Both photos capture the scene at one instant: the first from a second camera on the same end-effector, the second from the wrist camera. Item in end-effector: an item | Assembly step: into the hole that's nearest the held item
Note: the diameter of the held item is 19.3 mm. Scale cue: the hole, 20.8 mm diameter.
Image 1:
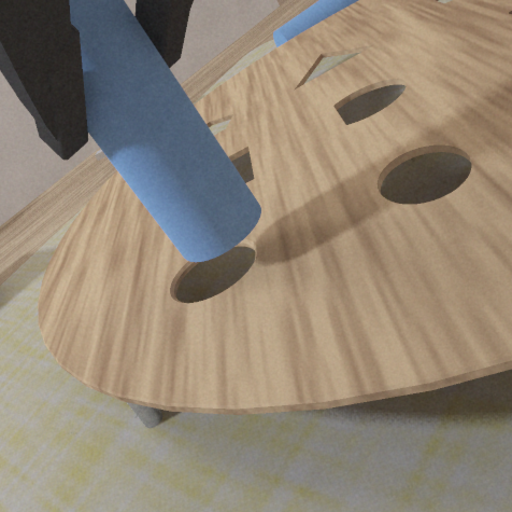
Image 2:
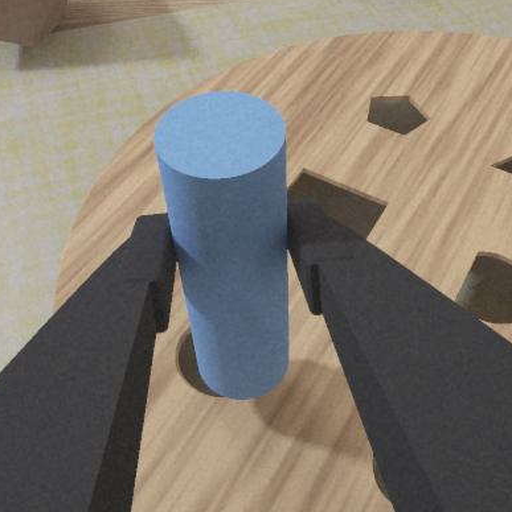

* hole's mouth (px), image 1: (212, 269)
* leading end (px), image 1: (220, 230)
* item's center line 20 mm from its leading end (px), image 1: (167, 156)
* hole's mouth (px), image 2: (224, 354)
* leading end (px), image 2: (243, 358)
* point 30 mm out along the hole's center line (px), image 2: (222, 272)
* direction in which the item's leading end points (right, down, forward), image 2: [0.04, 0.68, 0.73]
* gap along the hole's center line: 0.0097 m
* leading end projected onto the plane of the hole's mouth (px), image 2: (243, 381)
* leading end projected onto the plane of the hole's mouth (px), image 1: (241, 264)

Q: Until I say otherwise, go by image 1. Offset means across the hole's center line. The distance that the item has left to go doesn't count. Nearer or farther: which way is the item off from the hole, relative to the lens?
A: Nearer

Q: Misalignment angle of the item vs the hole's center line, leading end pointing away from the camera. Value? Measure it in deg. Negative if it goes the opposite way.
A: 2

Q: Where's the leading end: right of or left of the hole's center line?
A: right

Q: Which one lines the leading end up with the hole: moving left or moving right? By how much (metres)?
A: 0.0061 m left

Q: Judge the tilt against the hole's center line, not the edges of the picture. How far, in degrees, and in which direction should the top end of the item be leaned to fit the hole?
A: 3° to the right

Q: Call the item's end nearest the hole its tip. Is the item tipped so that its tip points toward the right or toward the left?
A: Its tip points toward the right.

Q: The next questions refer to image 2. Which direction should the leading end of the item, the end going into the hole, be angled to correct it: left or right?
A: left

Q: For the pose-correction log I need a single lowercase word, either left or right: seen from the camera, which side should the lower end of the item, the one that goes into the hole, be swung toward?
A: left
